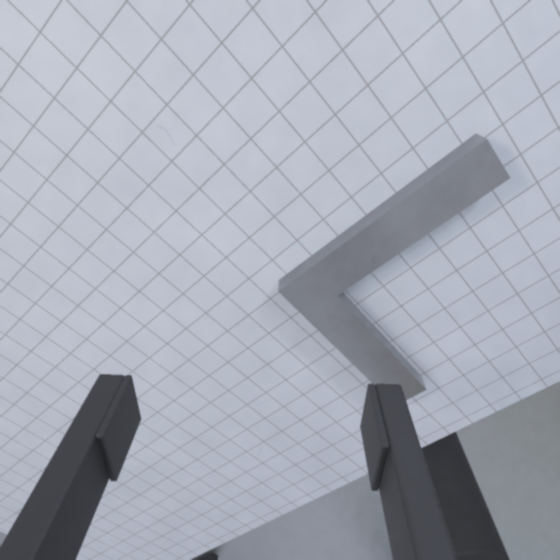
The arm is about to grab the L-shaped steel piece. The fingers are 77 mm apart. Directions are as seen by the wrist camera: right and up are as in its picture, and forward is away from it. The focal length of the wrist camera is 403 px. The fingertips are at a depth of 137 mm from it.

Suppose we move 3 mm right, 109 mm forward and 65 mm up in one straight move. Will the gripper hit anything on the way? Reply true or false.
false

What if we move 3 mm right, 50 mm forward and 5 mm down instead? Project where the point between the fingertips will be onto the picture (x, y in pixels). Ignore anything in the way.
(263, 379)

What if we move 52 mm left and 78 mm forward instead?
(164, 357)

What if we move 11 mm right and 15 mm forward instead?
(281, 389)

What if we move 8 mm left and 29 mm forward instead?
(236, 380)

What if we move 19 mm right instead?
(304, 400)

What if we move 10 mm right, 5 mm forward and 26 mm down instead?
(279, 472)

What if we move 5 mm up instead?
(250, 387)

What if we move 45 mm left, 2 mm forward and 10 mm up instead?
(118, 369)
